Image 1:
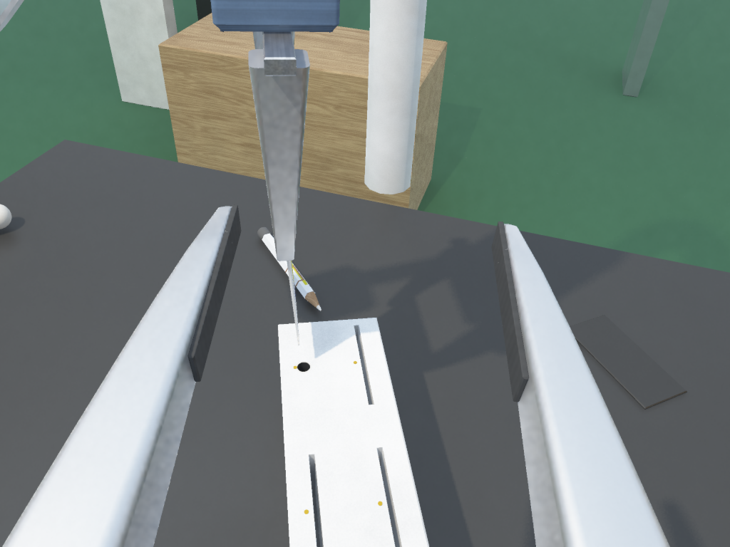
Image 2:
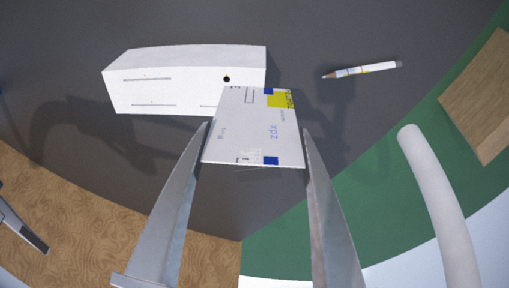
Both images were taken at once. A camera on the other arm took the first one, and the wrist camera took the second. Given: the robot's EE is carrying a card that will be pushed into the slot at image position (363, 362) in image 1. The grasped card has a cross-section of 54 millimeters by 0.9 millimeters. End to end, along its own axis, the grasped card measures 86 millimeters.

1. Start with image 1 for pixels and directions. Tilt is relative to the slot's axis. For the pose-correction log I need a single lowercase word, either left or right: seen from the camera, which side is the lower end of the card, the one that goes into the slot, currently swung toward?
right
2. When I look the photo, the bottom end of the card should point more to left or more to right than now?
left
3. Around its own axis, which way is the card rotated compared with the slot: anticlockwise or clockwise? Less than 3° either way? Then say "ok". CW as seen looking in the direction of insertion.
ok
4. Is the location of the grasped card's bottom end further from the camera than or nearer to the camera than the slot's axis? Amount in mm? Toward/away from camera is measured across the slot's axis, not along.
24 mm further
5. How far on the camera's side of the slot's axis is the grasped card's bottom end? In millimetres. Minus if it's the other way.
-24
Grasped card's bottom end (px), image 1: [295, 309]
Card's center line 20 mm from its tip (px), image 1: [292, 280]
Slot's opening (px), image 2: [227, 107]
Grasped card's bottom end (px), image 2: [257, 87]
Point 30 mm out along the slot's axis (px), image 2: [222, 127]
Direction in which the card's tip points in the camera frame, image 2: [0.04, -0.66, 0.75]
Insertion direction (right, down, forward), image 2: [0.04, -0.71, 0.70]
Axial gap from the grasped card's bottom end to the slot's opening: 15 mm
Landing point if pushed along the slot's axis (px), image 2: [257, 78]
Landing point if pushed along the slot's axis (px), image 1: [296, 330]
